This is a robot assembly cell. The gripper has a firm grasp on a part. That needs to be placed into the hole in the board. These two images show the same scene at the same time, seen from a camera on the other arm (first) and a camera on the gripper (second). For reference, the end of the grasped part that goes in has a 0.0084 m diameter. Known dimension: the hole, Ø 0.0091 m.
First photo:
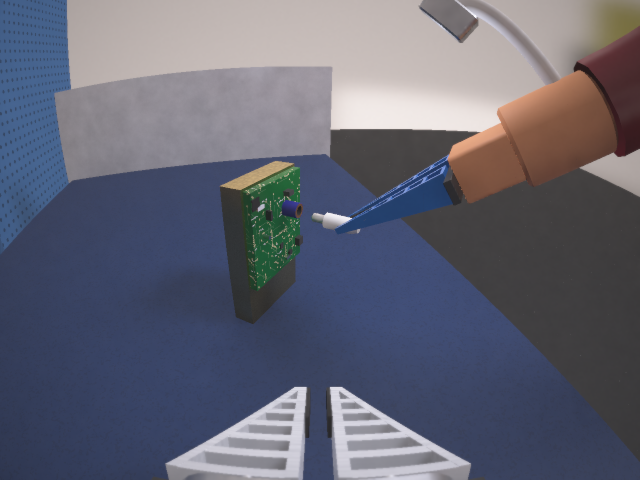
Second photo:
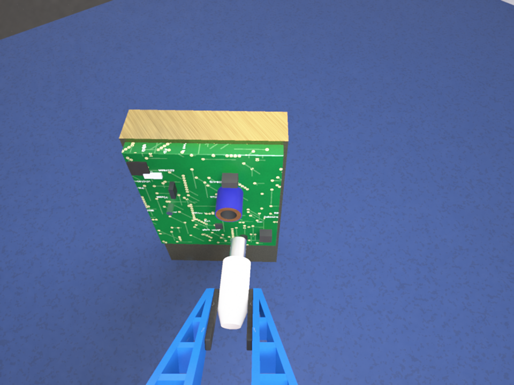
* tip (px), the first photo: (312, 217)
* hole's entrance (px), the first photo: (299, 210)
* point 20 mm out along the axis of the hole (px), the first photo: (318, 214)
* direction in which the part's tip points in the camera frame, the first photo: [-0.88, -0.23, 0.41]
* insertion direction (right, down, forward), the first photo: [-0.90, -0.22, 0.39]
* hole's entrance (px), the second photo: (228, 214)
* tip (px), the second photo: (239, 238)
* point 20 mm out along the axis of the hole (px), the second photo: (225, 247)
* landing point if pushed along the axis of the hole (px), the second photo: (240, 221)
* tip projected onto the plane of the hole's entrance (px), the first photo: (302, 214)
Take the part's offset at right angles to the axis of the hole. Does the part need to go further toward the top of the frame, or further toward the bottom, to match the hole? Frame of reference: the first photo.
Further toward the top
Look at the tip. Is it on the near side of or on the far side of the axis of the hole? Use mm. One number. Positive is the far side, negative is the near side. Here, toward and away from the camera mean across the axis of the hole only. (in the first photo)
8.3
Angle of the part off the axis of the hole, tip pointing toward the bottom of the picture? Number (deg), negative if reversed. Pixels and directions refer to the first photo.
-1
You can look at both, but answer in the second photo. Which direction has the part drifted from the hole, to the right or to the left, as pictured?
It has drifted to the right.
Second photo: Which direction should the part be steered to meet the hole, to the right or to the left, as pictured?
It should be steered to the left.
